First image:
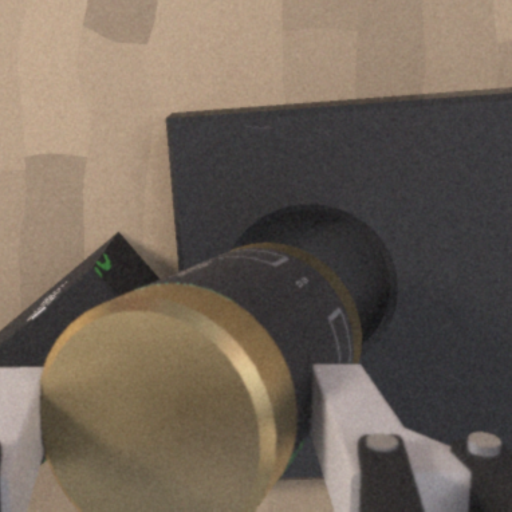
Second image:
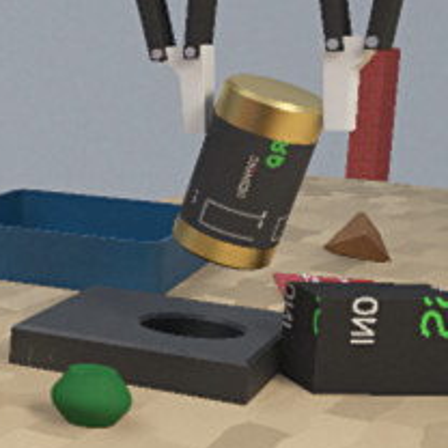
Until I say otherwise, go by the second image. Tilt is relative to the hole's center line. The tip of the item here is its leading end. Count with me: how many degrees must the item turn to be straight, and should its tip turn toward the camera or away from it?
11 degrees, toward the camera.
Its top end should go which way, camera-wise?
Away from the camera.
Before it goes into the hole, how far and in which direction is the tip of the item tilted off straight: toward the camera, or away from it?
11° away from the camera
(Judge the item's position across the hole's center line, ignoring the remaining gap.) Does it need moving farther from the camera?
Yes.
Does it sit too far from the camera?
No.
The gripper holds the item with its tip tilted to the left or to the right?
The tip is tilted to the left.
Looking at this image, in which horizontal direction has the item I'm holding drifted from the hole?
To the right.
